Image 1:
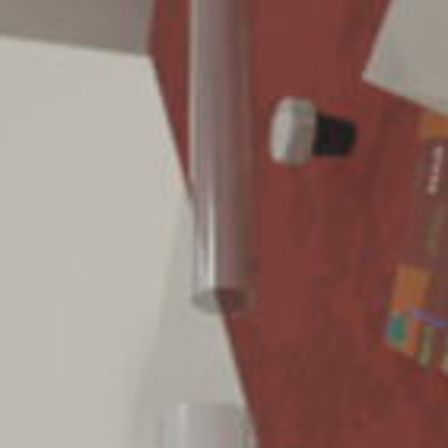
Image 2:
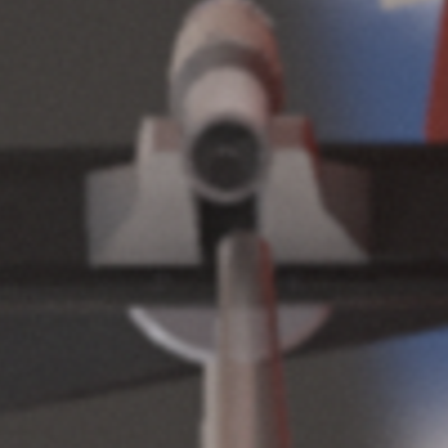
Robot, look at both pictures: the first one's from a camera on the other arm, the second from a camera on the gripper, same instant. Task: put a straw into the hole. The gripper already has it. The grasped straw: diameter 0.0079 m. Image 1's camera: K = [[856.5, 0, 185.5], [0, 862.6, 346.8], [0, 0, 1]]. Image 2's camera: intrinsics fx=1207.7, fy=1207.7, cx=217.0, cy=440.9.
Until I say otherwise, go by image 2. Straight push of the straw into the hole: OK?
No. Move the straw 2.4 mm left and 12.1 mm closer to the camera. Then slide it straight in.
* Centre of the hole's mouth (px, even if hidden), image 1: (202, 422)
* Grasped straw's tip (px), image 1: (223, 301)
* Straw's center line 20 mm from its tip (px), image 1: (221, 167)
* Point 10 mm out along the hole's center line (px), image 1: (201, 352)
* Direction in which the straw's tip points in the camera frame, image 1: [0.00, 0.91, -0.42]
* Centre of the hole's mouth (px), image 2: (226, 156)
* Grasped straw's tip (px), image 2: (245, 254)
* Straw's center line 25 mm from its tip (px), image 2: (247, 321)
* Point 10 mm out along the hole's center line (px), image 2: (227, 174)
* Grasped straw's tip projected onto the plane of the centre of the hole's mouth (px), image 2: (244, 230)
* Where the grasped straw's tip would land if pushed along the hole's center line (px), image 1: (225, 385)
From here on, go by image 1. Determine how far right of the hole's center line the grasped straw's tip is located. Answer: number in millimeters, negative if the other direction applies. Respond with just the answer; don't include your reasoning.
3.0
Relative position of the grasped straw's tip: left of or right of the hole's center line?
Right
